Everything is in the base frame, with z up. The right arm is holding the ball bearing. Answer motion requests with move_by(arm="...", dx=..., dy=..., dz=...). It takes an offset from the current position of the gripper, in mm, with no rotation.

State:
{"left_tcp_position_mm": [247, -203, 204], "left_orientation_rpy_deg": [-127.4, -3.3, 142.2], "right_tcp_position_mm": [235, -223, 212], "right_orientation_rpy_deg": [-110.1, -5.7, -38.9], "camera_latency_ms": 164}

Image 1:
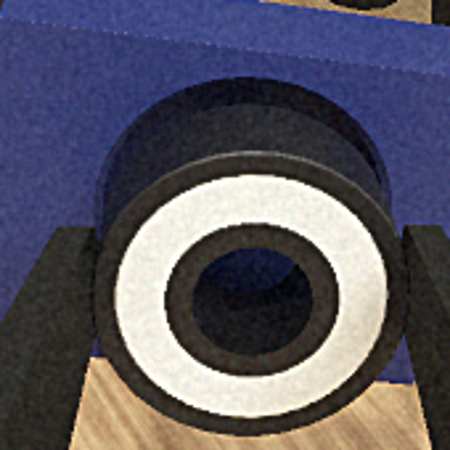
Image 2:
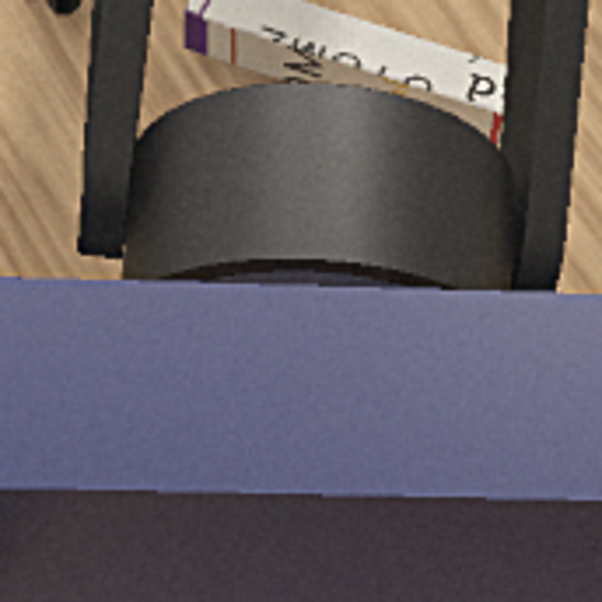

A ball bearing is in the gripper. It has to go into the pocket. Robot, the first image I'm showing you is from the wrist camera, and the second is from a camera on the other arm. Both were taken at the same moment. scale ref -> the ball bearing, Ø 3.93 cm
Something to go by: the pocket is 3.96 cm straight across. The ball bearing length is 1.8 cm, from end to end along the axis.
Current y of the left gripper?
-203
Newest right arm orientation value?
[-110.1, -5.7, -38.9]
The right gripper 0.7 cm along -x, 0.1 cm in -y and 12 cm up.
move_by(arm="right", dx=-7, dy=-1, dz=120)
